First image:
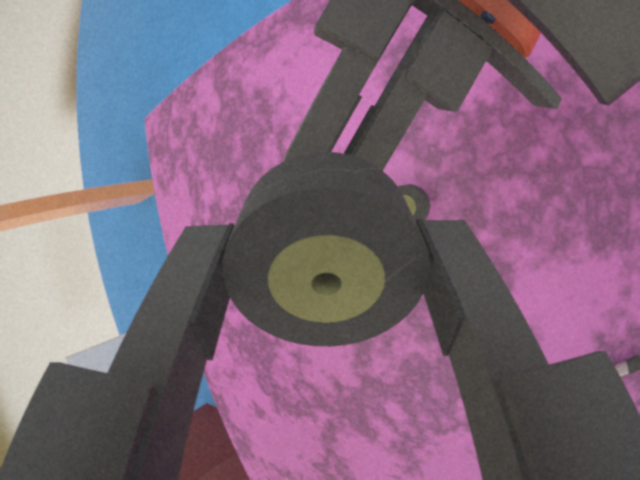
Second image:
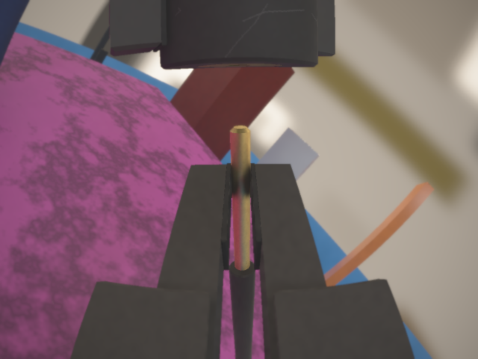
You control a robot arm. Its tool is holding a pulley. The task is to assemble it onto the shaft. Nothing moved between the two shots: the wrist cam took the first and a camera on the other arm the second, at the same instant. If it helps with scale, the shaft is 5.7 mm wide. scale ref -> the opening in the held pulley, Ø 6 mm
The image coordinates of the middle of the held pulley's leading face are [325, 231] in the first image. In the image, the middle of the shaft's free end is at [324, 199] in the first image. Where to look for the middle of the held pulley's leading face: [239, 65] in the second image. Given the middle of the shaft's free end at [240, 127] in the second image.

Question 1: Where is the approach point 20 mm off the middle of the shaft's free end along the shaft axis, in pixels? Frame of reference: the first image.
[325, 238]
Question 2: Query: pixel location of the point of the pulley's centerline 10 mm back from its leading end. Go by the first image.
[325, 257]
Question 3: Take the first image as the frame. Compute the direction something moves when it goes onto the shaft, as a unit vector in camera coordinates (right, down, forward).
[0.00, -0.57, 0.82]
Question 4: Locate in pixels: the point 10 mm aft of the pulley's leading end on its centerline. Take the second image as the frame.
[238, 29]
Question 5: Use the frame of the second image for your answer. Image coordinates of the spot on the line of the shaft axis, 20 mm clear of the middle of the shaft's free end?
[238, 54]
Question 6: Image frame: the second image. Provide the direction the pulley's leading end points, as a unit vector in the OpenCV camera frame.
[0.02, 0.90, 0.43]
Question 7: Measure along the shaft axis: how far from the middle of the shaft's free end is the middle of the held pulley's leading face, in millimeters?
17.1 mm
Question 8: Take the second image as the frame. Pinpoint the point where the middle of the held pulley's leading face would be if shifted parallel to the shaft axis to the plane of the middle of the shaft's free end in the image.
[240, 127]
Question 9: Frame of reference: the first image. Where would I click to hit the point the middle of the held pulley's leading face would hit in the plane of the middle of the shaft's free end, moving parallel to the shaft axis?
[324, 199]
